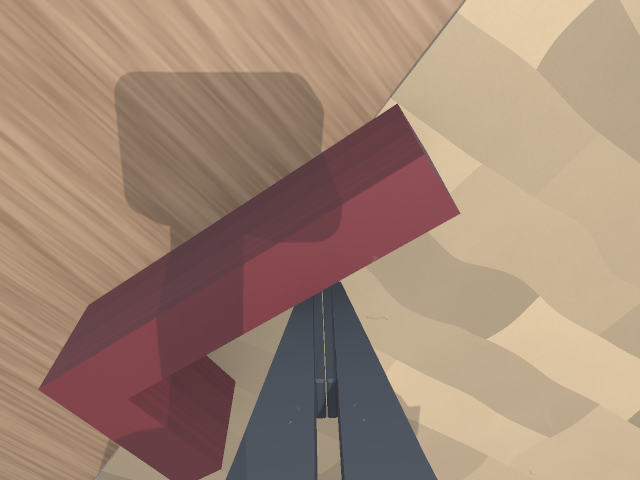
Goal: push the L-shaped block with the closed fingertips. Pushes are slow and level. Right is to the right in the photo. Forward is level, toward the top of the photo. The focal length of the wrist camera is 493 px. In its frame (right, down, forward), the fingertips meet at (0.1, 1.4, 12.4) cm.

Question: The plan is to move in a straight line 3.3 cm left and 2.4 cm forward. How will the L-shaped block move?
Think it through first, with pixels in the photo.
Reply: The push goes from (322, 296) to (178, 213).
In the photo, it goes mostly left.
The center of mass is at (216, 306). Projected to the push's height, it's at (215, 312).
The push's line passes above the center of mass.
Pushing left, above the center of mass, turns it counterclockwise.
Answer: It slides, and turns counterclockwise by about 35° (seen from above).

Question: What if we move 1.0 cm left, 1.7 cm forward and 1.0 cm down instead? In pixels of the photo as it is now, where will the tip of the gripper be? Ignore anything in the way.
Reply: (279, 219)

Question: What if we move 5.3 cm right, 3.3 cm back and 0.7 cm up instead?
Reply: (511, 403)

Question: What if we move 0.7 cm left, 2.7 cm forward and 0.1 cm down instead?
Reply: (290, 198)
